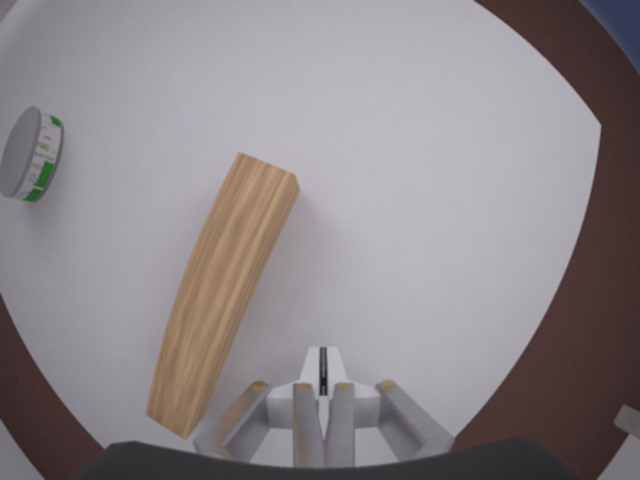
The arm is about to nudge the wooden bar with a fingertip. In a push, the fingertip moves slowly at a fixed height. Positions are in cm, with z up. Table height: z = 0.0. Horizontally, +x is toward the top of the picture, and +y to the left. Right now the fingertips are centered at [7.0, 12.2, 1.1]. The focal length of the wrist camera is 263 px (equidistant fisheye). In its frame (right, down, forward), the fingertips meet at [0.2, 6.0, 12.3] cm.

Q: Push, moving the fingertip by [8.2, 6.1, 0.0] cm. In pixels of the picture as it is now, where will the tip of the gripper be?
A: [206, 198]

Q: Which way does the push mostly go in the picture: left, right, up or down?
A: up

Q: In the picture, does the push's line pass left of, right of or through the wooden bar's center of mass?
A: Right of it

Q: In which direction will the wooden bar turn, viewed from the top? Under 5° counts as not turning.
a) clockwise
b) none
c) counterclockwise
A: c
